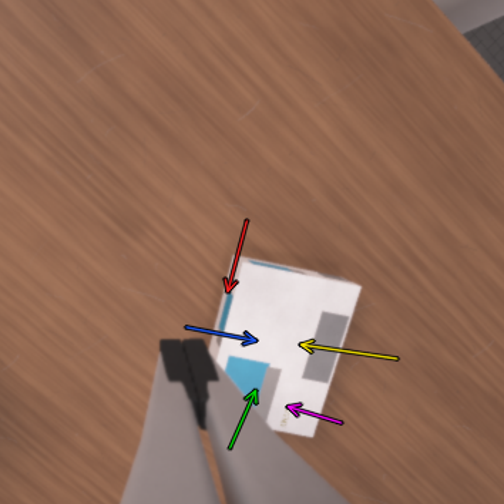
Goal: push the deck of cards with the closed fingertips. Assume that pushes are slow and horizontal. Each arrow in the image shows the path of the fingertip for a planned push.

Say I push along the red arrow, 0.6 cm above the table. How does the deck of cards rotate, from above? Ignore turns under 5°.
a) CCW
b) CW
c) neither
a
